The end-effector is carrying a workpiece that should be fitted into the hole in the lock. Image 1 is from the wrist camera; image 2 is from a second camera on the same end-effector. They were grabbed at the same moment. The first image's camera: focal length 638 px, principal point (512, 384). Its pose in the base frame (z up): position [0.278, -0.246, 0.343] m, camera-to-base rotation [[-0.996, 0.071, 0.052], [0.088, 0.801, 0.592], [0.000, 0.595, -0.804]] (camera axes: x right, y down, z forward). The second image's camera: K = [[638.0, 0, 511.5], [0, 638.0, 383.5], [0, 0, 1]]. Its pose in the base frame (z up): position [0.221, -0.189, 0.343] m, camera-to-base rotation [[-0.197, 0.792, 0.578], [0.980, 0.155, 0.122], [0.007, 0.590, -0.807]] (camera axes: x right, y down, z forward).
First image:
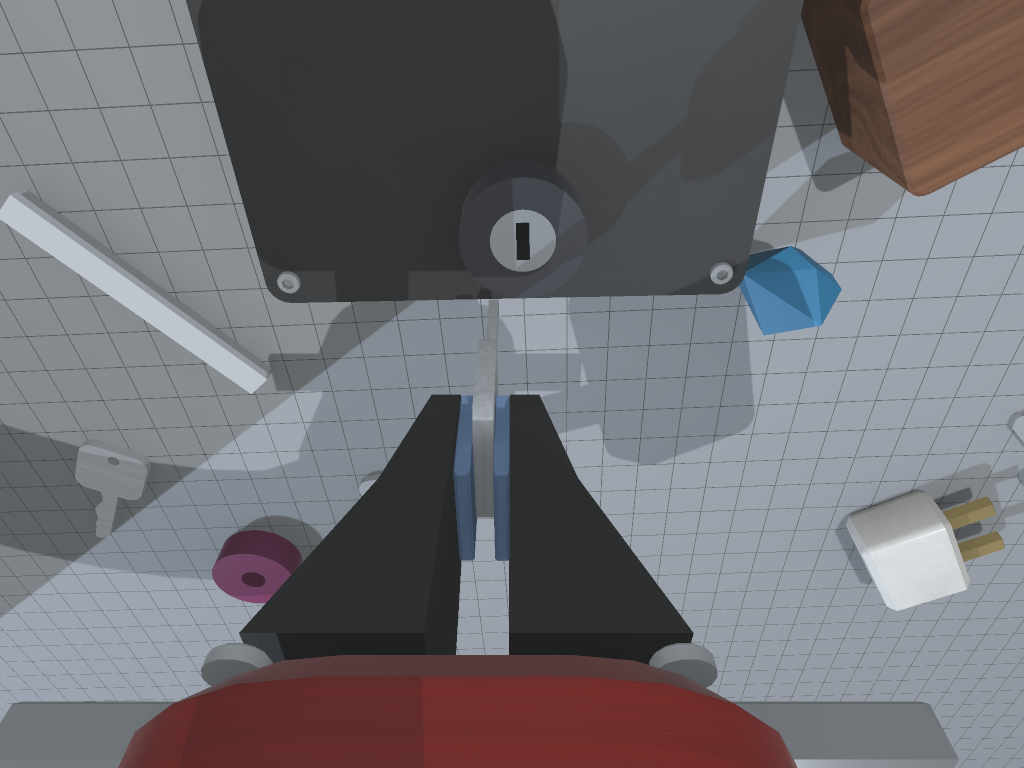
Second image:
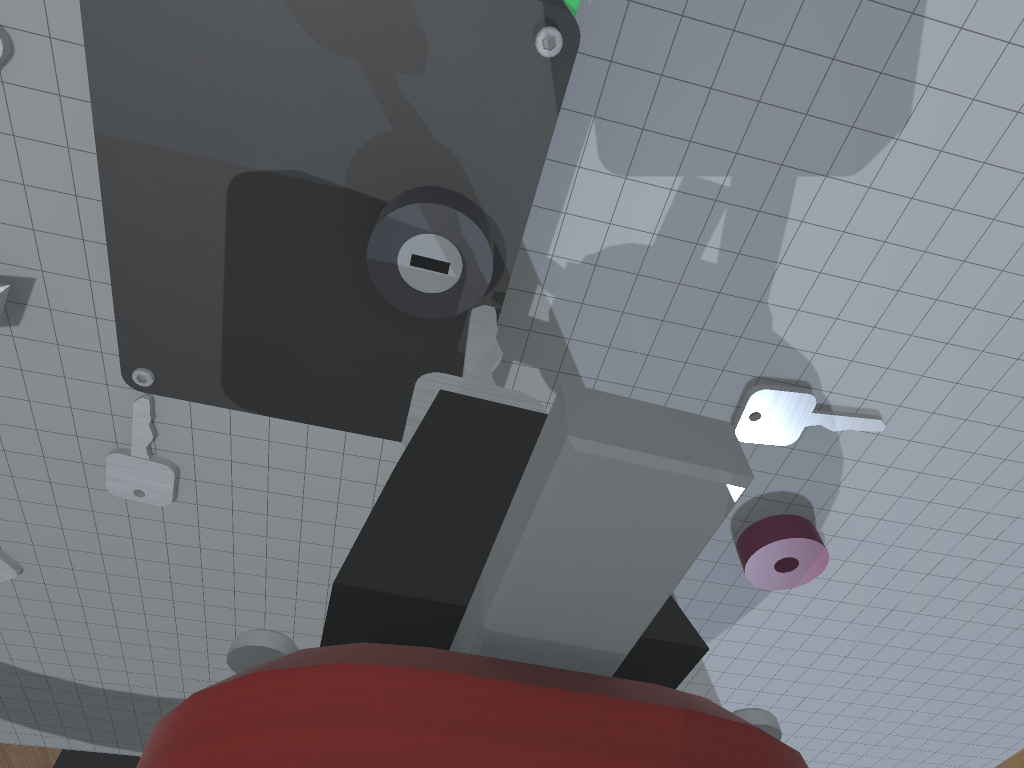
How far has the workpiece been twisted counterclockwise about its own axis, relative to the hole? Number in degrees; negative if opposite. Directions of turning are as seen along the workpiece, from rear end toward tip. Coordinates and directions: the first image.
-1
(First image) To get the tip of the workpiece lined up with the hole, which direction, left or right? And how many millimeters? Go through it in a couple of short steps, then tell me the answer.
Tip at (494, 307), hole at (523, 241)
Gap along the axis ≈ 1.9 mm
Pushed straight in, it lands at (494, 303)
Its miss has a component of 27.9 px left
Scale that way ≈ 4.89 px/mm
Offset = 27.9 / 4.89 = 5.7 mm
Final answer: Right, 5.7 mm
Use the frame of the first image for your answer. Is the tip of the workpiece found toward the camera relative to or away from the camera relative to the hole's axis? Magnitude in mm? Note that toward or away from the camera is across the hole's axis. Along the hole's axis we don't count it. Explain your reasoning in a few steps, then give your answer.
The first image: tip at (494, 307), hole at (523, 241)
The second image: tip at (488, 309), hole at (430, 264)
Let g be the gap along the axis, d the offset away from the first image's camera, and s the offset to the right in the first image
s ≈ -5.7 mm
In the first image it looks 13.2 mm out along the axis: 0.41 g + 0.91 d + 0.05 s = 13.2
In the second image it looks 13.8 mm across the axis (right is positive): 1.0 d + 0.03 s = 13.8
Solving: g = 1.9 mm, d = 14.0 mm
Final answer: Away, 14.0 mm
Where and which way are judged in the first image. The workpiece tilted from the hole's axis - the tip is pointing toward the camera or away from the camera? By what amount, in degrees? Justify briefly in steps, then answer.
If it were straight, the workpiece would be seen about 30° from end-on
It's seen about 29° from end-on
Its rear end leans 30 - 29 = 1° toward the camera, so its tip points away from the camera
Final answer: Away, 1°
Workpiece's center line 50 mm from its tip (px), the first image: (484, 474)
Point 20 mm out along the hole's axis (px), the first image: (524, 289)
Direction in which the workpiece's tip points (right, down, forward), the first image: [0.01, -0.58, 0.81]
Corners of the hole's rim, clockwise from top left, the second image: (411, 253), (450, 262), (447, 274), (409, 265)
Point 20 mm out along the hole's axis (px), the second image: (419, 313)
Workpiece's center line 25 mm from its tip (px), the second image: (482, 379)
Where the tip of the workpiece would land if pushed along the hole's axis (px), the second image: (488, 305)
